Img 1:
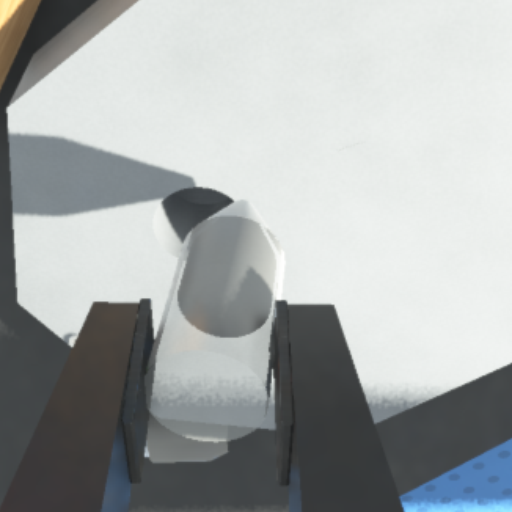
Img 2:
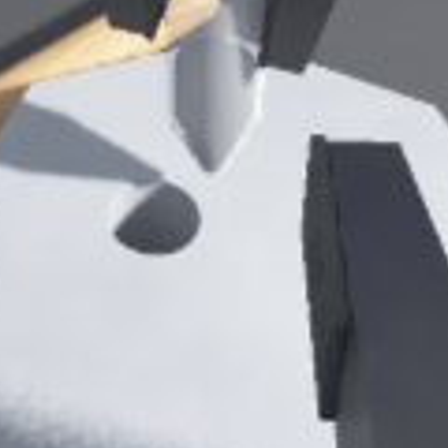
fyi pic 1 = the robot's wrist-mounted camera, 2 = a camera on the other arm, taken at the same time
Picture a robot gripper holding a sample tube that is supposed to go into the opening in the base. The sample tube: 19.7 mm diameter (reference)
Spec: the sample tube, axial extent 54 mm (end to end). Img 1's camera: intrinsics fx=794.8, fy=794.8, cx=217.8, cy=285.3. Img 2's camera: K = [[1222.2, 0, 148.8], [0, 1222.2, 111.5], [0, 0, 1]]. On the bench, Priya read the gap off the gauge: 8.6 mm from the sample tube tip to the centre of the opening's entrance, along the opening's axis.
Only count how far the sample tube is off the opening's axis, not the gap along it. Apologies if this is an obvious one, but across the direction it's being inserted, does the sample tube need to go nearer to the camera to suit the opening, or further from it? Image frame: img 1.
further

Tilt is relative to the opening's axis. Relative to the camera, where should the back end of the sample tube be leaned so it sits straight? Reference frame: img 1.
Away from the camera

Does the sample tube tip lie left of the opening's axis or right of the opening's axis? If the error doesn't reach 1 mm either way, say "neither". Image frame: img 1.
Right

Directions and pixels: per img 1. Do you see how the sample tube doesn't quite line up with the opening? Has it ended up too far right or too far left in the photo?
It's ended up too far right.

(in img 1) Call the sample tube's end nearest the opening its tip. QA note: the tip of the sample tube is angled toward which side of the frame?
Right

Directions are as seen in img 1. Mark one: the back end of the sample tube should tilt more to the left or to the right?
right

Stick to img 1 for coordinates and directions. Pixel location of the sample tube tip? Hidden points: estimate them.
(242,209)

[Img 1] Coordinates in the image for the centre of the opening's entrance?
(199,226)

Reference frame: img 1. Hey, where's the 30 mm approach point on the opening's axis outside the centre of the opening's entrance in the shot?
(192,316)

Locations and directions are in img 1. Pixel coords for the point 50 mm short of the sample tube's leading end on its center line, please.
(208,378)

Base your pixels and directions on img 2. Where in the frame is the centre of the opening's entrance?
(153,216)

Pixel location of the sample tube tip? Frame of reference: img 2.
(211,168)

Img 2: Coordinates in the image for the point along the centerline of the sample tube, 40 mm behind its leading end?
(215,29)

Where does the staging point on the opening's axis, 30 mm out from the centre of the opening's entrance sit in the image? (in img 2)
(165,127)

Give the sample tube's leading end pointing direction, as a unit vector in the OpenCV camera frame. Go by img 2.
[0.02, 0.71, 0.70]

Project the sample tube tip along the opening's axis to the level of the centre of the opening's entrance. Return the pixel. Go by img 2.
(207,192)

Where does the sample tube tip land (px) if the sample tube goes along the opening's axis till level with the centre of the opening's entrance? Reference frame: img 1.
(242,187)
